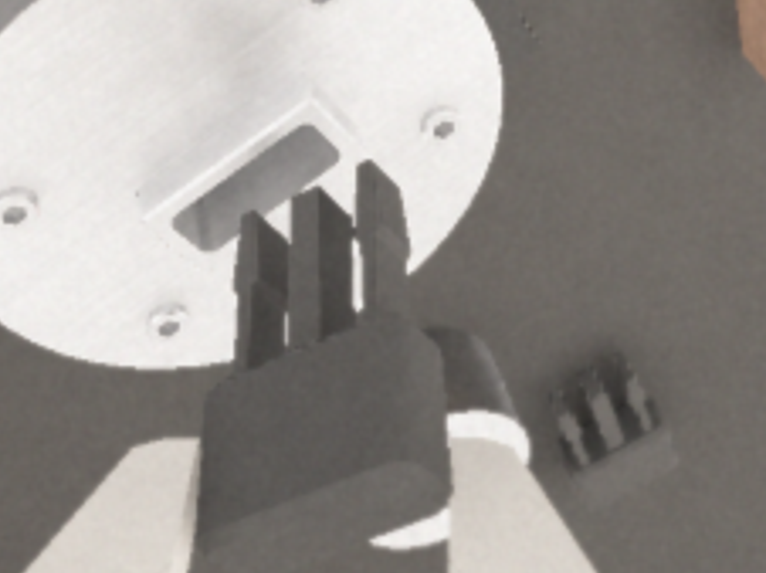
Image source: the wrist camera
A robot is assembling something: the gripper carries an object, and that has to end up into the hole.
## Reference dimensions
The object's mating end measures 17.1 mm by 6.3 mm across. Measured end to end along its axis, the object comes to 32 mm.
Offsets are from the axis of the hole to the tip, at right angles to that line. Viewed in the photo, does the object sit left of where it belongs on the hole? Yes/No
No

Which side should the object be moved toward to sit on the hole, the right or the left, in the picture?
left

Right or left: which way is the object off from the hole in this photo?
It's off to the right.

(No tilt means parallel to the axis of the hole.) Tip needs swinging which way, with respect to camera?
Away from the camera.

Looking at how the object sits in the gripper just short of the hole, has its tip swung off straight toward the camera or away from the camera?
Its tip has swung 7° toward the camera.

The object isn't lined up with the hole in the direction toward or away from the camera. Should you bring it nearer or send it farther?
Farther

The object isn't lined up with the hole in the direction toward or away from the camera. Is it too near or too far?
Too near

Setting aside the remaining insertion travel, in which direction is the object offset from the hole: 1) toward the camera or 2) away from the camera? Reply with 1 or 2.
1

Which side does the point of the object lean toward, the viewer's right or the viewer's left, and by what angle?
The viewer's right, 14°

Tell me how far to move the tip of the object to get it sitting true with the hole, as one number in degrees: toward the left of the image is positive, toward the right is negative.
14°

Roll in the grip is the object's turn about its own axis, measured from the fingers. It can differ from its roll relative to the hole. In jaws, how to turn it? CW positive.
+28°

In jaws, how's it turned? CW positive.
-28°

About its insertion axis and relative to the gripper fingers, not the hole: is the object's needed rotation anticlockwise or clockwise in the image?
clockwise
